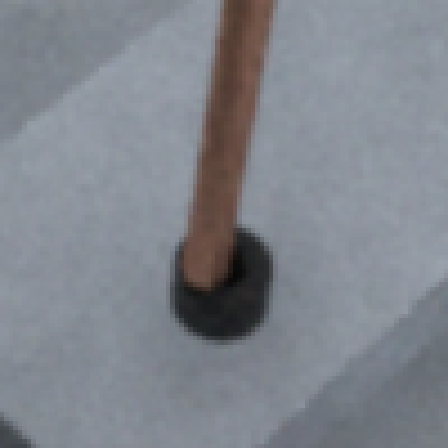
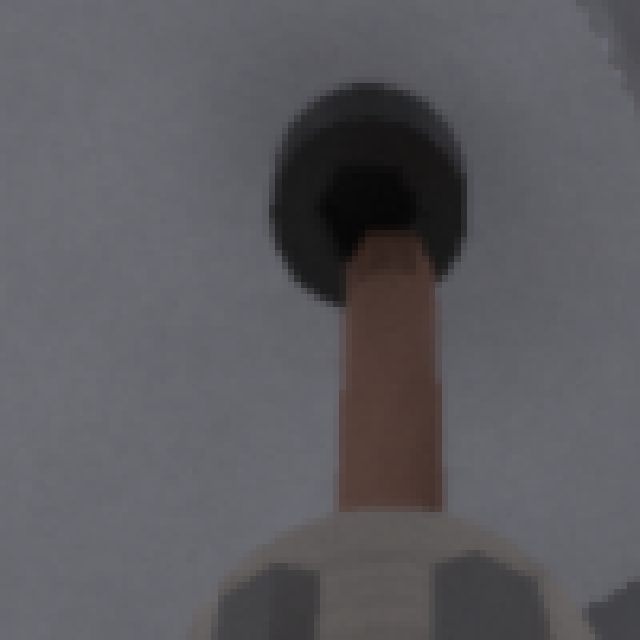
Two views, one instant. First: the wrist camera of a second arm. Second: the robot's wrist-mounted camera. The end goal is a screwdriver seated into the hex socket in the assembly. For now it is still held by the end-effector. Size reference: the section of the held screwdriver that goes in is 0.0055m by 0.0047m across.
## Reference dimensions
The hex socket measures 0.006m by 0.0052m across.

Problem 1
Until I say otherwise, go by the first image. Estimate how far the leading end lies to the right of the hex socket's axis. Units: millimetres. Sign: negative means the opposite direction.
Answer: -2
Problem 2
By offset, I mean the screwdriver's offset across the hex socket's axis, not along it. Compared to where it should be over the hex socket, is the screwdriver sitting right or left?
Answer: left
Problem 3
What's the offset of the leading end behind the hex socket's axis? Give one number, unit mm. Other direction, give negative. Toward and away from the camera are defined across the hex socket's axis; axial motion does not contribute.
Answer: -2
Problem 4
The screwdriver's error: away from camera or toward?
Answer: Toward the camera.
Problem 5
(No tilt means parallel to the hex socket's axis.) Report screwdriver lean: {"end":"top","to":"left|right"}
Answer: {"end":"top","to":"right"}
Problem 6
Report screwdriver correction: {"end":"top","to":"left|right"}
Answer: {"end":"top","to":"left"}
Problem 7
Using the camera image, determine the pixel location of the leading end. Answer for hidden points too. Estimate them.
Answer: [203, 272]
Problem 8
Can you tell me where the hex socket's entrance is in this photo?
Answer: [223, 265]
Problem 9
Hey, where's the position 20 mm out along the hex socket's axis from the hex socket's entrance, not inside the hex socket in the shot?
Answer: [235, 166]
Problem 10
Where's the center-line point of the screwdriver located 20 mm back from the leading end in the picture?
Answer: [220, 171]
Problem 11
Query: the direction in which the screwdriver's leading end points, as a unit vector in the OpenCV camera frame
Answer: [-0.02, 0.68, 0.73]
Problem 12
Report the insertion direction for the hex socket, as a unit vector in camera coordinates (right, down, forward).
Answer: [0.01, 0.68, 0.74]
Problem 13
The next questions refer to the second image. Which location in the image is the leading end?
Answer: [390, 271]
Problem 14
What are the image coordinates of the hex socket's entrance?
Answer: [368, 214]
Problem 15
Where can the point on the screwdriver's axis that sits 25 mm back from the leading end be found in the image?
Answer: [390, 396]
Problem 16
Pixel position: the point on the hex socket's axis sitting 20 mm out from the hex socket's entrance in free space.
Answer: [366, 319]
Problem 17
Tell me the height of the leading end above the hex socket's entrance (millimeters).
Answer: 2
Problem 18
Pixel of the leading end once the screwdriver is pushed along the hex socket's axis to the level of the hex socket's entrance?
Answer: [390, 263]
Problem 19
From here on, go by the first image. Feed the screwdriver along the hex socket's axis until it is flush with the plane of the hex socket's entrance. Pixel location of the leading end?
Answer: [203, 279]
